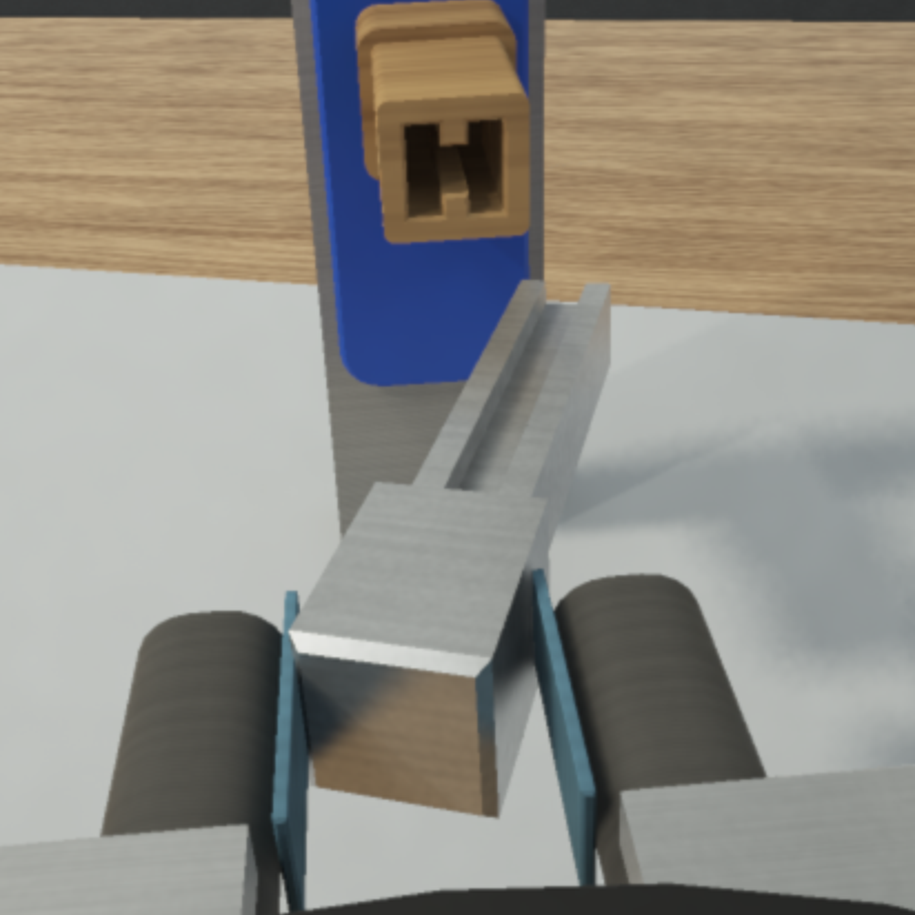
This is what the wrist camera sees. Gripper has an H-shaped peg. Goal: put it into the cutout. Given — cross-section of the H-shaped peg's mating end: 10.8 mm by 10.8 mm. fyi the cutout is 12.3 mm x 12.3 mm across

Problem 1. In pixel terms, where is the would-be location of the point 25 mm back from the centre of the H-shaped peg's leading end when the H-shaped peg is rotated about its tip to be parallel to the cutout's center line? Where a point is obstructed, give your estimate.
[604, 425]
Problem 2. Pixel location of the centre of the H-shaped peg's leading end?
[567, 320]
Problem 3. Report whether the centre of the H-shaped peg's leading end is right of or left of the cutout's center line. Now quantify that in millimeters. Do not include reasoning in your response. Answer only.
7.8 mm right
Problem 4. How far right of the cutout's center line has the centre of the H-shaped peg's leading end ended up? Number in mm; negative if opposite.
7.8
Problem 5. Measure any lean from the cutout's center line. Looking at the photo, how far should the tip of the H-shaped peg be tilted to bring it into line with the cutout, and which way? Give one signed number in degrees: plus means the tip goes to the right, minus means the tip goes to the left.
-18°
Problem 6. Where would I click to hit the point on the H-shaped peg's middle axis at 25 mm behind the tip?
[526, 416]
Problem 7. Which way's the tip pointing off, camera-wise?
Away from the camera.
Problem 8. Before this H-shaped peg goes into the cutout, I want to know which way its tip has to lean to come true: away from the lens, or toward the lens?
Toward the lens
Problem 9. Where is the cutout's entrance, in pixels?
[455, 170]
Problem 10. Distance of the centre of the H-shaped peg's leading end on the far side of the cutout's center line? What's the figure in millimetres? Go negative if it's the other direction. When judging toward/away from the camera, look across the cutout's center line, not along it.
18.0
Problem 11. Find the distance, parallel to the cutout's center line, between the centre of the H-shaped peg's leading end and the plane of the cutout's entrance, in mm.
13.9 mm
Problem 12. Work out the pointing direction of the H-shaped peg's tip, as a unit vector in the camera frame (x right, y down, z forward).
[0.29, -0.45, 0.85]
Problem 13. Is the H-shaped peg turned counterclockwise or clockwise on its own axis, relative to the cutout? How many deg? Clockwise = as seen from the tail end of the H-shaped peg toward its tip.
1° counterclockwise
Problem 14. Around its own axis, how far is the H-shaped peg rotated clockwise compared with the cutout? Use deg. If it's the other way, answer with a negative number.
-1
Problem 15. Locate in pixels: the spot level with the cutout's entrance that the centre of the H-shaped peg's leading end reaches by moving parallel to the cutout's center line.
[550, 274]
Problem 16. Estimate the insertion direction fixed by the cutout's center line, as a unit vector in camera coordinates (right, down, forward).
[-0.05, -0.48, 0.87]
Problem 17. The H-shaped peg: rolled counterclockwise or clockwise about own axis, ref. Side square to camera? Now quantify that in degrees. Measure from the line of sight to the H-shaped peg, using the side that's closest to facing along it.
21° counterclockwise
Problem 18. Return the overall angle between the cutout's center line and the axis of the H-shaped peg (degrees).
19
